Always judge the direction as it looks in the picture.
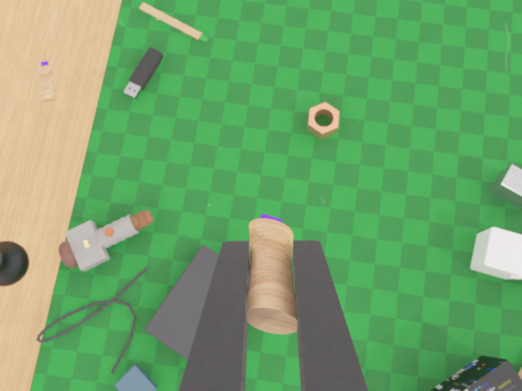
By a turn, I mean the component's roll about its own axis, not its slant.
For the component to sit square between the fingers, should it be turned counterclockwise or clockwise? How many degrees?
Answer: 21 deg counterclockwise
